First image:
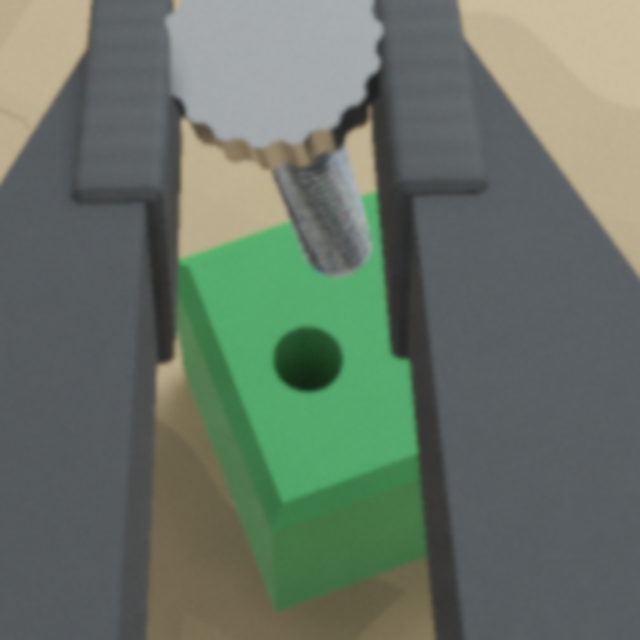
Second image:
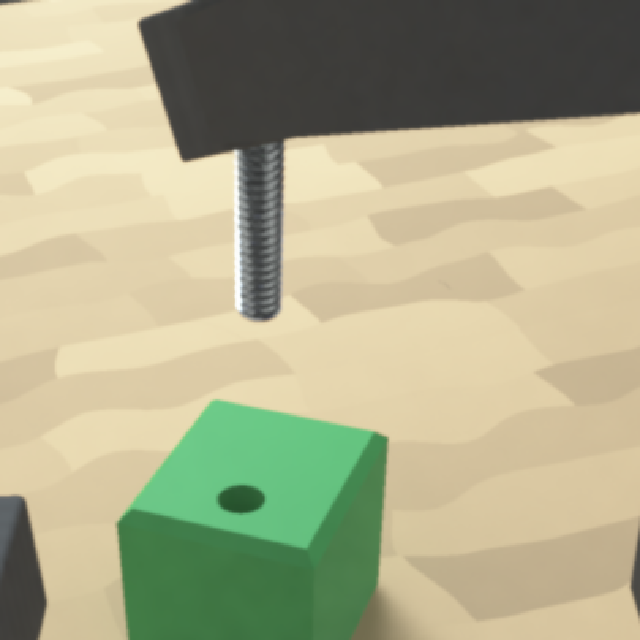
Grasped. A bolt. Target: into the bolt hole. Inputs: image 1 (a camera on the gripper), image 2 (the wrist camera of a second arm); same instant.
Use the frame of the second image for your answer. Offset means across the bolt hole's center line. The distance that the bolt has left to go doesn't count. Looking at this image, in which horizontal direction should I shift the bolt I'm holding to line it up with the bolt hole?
To the left.
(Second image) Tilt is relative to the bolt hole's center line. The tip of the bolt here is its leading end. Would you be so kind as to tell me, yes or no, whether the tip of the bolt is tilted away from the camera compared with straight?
Yes
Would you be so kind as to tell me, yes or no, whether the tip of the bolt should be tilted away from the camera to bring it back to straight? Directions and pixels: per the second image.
No
